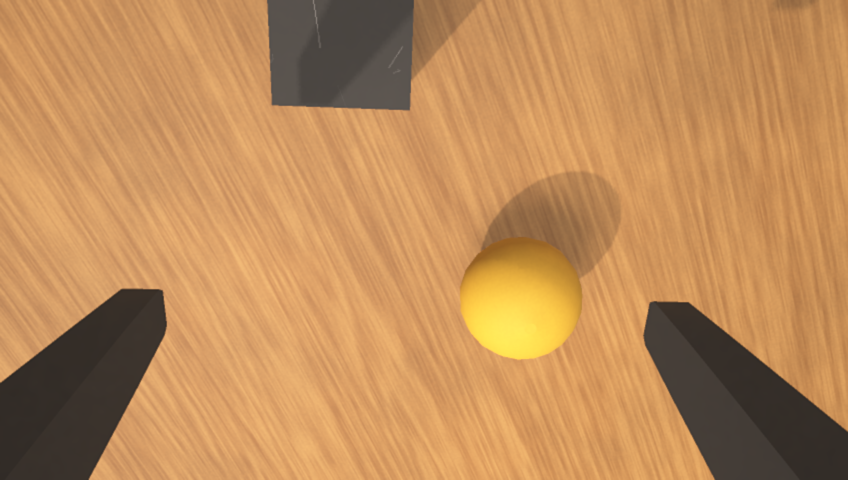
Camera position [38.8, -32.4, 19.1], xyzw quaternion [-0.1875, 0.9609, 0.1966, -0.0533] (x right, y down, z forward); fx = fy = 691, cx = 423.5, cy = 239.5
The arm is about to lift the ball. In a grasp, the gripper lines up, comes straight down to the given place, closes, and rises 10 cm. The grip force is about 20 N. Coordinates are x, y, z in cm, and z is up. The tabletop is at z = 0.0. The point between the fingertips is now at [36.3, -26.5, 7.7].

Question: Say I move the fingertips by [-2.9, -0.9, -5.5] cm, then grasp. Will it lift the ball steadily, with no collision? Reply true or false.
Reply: false
